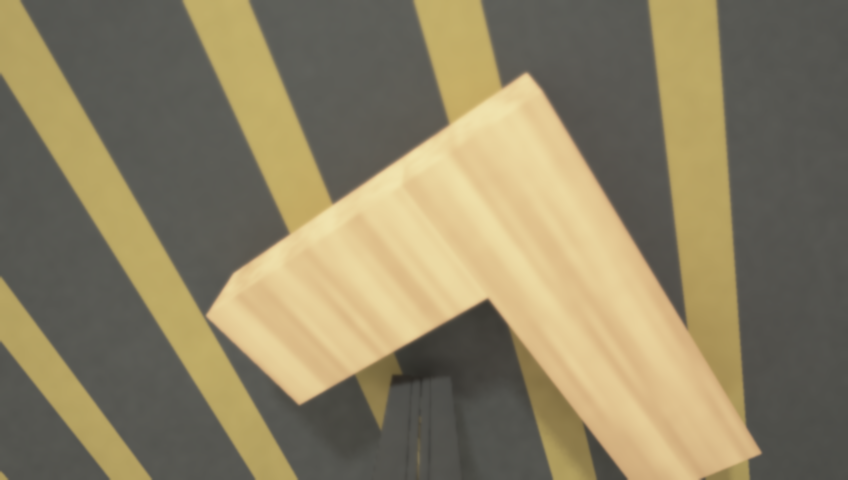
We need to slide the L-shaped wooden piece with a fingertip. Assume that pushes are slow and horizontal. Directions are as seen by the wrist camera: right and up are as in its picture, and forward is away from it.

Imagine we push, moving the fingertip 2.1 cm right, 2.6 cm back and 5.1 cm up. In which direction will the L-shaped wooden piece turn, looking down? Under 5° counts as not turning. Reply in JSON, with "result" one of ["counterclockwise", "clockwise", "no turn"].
{"result": "clockwise"}

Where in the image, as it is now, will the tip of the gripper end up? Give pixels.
[550, 135]
